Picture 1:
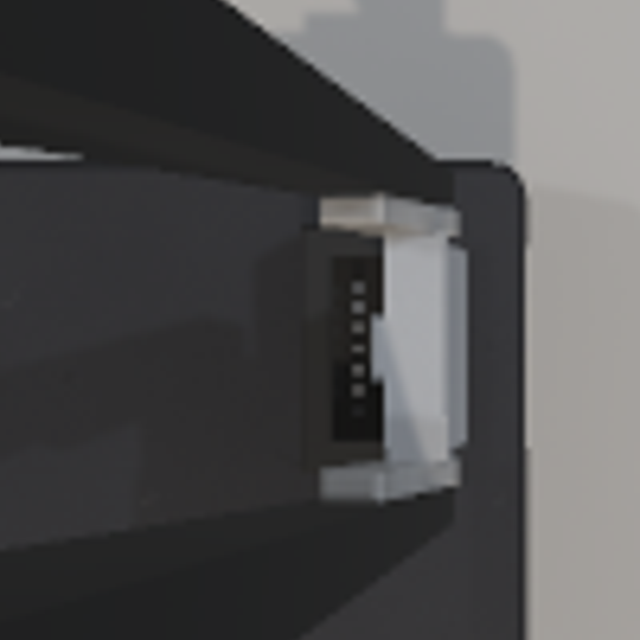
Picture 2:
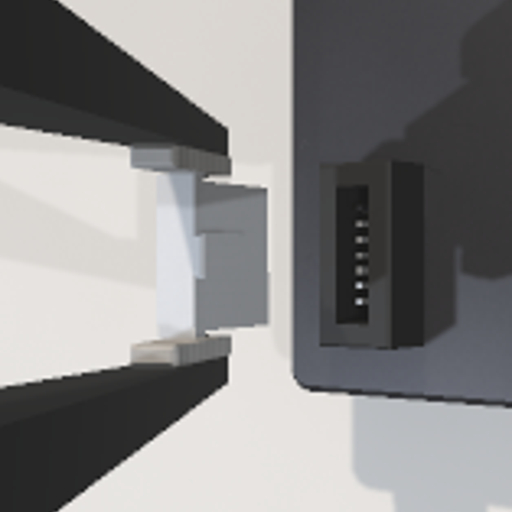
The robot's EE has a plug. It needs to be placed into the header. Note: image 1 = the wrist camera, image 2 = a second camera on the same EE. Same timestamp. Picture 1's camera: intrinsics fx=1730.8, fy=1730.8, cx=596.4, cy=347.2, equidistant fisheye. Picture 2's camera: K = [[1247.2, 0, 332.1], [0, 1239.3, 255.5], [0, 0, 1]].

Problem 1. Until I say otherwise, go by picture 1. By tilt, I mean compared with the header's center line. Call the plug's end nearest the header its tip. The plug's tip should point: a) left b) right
a

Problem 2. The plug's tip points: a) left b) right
b
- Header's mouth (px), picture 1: (358, 348)
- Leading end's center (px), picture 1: (442, 346)
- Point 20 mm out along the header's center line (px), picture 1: (357, 349)
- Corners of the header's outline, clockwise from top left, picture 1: (331, 256), (385, 256), (385, 441), (331, 441)
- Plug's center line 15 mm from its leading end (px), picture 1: (418, 347)
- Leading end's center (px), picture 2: (253, 256)
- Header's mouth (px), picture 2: (352, 255)
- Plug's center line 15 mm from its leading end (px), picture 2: (186, 256)
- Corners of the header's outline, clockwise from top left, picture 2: (335, 186), (369, 184), (369, 325), (335, 323)
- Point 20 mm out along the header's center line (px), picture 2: (248, 254)
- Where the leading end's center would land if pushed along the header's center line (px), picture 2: (304, 256)
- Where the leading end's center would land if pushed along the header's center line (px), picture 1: (437, 346)
